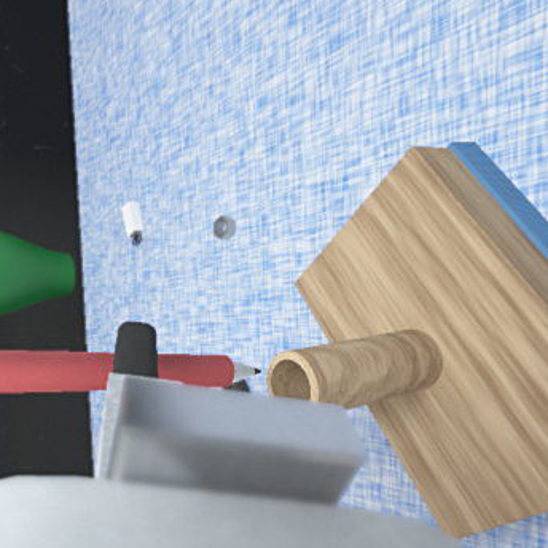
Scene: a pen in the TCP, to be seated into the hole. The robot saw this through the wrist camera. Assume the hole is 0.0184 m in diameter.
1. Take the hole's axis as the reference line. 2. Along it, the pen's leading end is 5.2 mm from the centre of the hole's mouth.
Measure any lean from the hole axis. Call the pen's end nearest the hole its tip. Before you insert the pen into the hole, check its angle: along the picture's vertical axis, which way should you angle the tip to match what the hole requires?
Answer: Up

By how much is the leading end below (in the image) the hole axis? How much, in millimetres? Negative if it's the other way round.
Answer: -7.0

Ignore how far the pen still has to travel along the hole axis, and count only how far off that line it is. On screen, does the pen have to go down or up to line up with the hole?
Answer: Down

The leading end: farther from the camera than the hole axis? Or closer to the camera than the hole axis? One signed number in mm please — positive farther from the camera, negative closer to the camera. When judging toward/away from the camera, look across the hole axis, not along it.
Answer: 6.5

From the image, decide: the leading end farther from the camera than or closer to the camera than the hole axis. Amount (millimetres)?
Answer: 6.5 mm farther

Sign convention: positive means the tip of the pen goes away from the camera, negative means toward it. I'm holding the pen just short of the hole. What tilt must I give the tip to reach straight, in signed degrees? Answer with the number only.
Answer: -4

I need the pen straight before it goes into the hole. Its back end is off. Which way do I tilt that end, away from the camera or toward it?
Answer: Away from the camera.

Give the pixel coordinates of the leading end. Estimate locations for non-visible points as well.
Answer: (260, 371)

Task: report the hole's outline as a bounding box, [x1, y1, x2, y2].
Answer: [270, 359, 310, 414]

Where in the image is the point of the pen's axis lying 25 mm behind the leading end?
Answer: (199, 371)

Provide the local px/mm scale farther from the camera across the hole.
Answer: 2.1

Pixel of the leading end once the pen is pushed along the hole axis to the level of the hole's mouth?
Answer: (272, 368)
